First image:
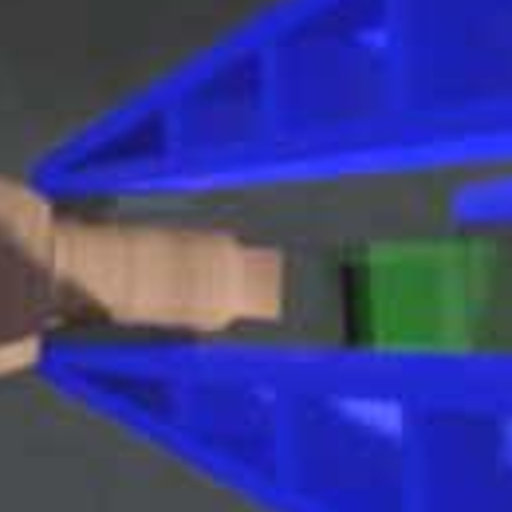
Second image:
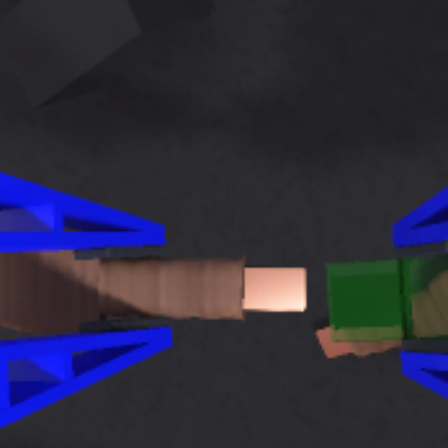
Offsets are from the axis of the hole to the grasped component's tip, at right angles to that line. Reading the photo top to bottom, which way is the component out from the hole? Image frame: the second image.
Toward the top

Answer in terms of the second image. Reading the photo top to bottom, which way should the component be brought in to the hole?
Toward the bottom

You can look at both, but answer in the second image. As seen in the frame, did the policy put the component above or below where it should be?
Above

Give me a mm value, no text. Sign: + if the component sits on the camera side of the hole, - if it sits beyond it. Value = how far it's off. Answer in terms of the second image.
-2.9

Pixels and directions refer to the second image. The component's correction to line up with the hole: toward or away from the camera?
Toward

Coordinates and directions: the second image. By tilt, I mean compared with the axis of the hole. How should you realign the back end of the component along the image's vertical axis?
Tilt it down

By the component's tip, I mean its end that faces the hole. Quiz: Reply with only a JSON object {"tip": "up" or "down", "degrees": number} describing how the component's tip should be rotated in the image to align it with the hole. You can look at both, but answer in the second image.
{"tip": "up", "degrees": 4.4}

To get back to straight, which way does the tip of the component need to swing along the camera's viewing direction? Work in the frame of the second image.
Toward the camera

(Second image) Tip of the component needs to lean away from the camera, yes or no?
No
